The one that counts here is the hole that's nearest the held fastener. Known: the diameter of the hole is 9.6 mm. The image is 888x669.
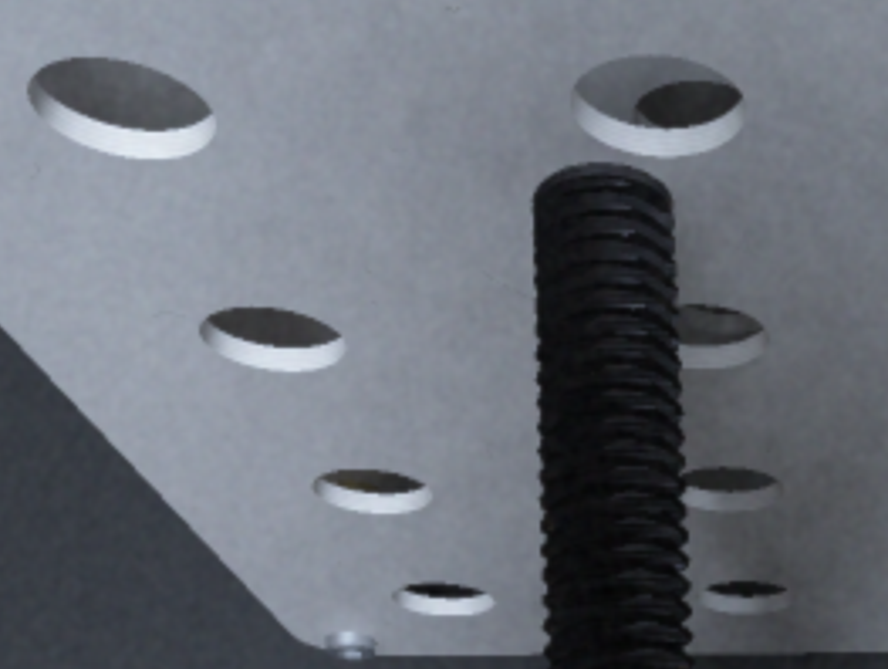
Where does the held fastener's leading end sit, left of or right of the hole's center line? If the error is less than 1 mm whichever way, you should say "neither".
left
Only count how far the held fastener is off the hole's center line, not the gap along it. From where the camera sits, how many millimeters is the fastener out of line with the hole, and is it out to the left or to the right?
3 mm, to the left
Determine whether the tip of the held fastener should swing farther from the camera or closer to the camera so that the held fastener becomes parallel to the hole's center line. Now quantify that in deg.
0 degrees
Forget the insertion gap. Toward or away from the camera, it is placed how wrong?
Too far away from the camera
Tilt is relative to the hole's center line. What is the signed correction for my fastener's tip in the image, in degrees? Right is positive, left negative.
3°
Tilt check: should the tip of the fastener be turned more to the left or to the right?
right
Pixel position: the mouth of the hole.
(658, 108)
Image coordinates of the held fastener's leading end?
(603, 198)
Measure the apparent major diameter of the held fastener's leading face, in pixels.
140
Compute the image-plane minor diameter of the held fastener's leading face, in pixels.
74
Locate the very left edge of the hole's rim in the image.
(570, 102)
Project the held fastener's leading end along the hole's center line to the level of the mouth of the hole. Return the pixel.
(604, 125)
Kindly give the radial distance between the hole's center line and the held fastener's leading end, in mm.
4
